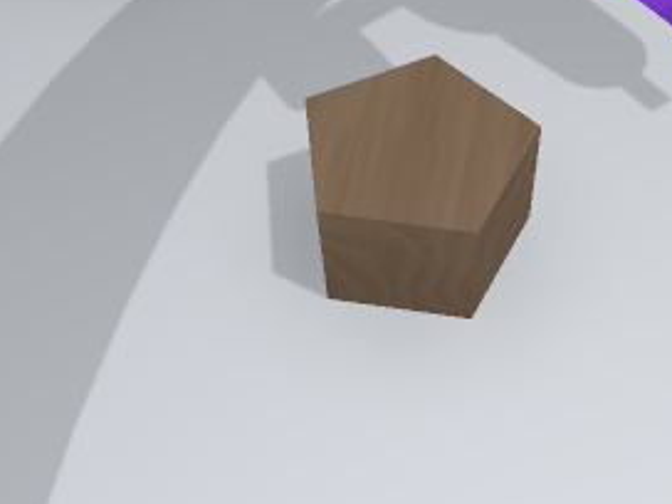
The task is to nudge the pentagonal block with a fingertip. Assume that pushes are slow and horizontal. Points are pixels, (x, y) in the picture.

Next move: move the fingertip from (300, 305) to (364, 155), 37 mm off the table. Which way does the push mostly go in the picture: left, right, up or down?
up

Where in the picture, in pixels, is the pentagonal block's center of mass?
(415, 187)

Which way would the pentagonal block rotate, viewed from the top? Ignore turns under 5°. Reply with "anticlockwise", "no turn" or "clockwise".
clockwise
